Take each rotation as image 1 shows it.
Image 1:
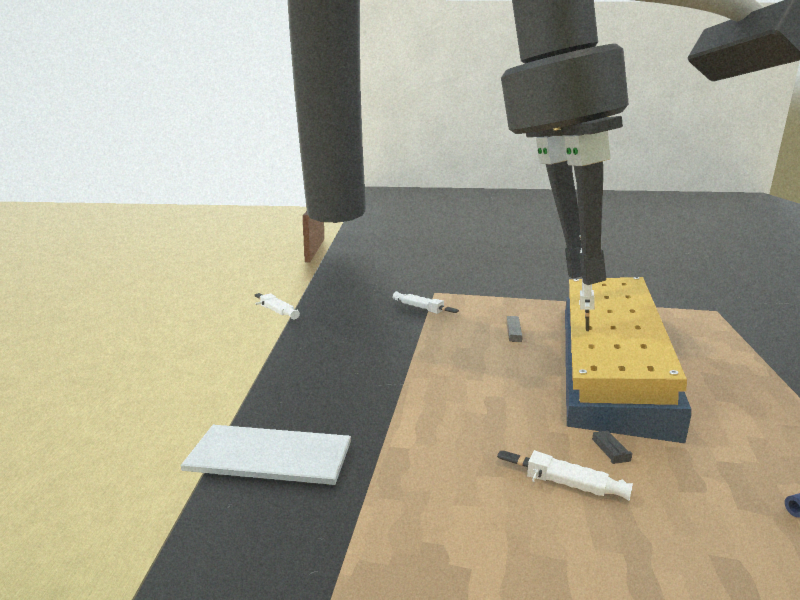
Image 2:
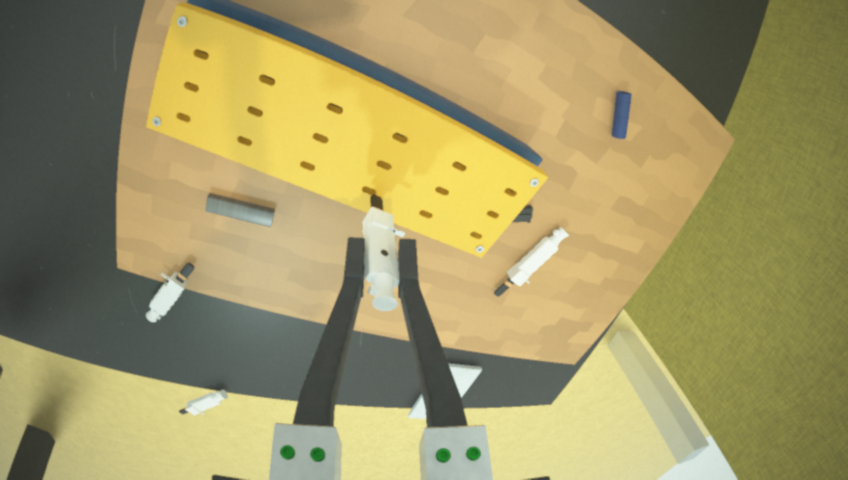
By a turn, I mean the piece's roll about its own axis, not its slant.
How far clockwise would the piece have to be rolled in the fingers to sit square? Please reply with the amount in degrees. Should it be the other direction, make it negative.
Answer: -26
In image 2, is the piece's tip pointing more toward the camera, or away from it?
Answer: Away
